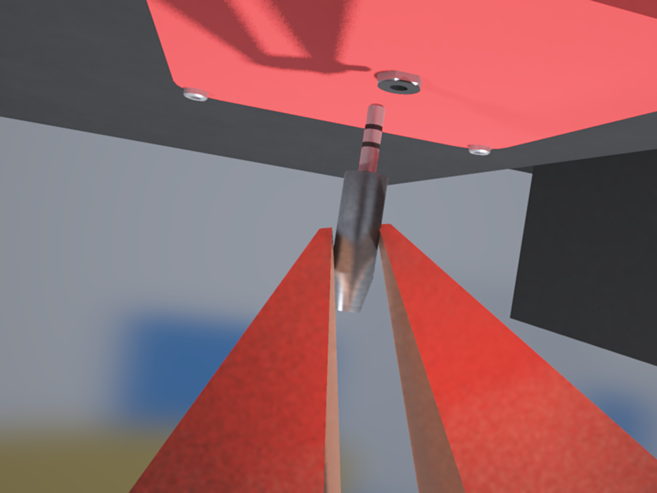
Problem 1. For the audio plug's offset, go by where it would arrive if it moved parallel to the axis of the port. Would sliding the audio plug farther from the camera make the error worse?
No
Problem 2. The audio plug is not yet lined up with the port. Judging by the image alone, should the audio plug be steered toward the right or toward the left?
Toward the right
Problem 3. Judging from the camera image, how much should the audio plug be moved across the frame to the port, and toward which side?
4 mm toward the right
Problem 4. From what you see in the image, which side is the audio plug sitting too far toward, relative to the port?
The left
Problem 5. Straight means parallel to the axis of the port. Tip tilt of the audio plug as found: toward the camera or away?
As found, the tip is tilted 3° away from the camera.
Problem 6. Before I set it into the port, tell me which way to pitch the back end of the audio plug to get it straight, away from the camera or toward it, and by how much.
Away from the camera by 3°
